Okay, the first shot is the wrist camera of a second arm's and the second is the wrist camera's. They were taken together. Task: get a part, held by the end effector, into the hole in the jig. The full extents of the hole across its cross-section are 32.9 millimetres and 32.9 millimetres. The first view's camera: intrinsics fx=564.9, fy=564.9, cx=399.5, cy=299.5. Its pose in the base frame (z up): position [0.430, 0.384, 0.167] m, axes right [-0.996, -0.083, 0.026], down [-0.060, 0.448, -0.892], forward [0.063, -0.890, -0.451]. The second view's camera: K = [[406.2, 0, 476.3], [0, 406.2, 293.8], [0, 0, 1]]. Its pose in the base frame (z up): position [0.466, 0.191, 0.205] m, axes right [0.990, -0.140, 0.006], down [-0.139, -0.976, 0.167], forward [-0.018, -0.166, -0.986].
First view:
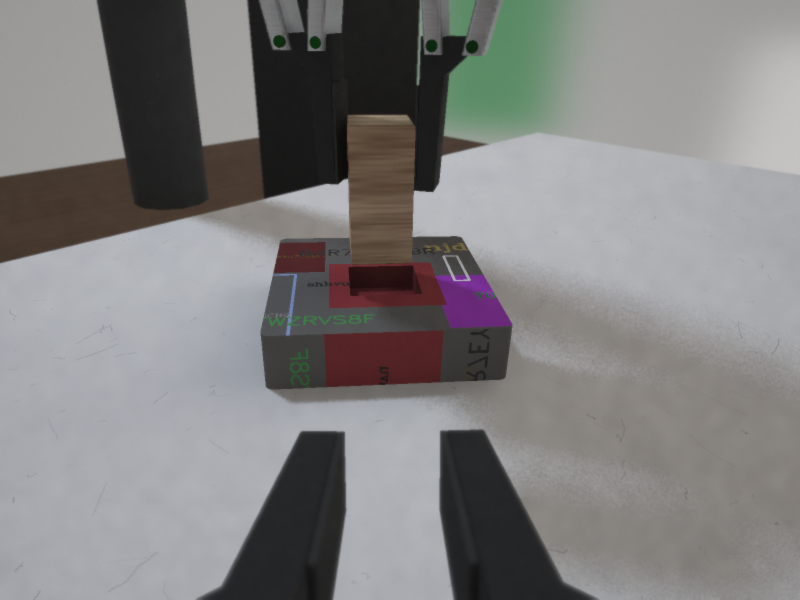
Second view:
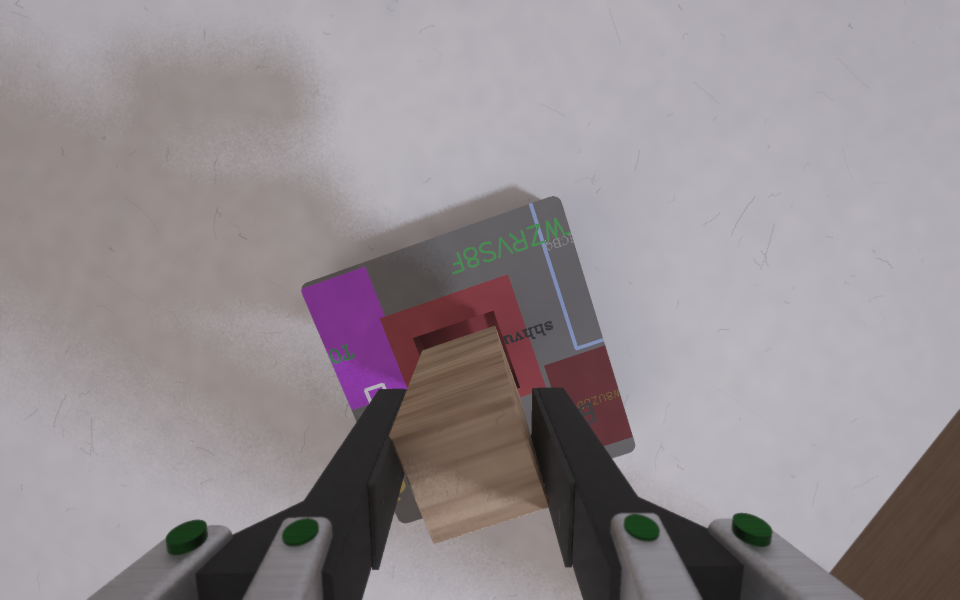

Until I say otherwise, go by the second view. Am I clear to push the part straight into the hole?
Yes. It's lined up and straight, so guide it straight in.

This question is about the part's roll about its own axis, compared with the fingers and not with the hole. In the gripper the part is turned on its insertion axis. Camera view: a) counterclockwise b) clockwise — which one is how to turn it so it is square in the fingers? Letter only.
b

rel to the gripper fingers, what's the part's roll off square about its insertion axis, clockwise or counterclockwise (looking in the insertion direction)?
counterclockwise
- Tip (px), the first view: x=379, y=253
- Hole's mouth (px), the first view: x=383, y=279
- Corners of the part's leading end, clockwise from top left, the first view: x=351, y=243, x=403, y=242, x=410, y=263, x=352, y=264
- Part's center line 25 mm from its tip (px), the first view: x=379, y=201
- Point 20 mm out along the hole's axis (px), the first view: x=384, y=240
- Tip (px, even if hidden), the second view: x=471, y=372
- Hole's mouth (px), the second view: x=467, y=363
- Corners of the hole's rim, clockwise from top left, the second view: x=412, y=338, x=493, y=310, x=520, y=387, x=441, y=413
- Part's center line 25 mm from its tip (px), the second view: x=471, y=402
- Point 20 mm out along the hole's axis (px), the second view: x=466, y=382
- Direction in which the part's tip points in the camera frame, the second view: [-0.01, -0.16, 0.99]
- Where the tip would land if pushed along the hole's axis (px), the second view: x=471, y=359
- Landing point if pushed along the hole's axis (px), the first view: x=379, y=280
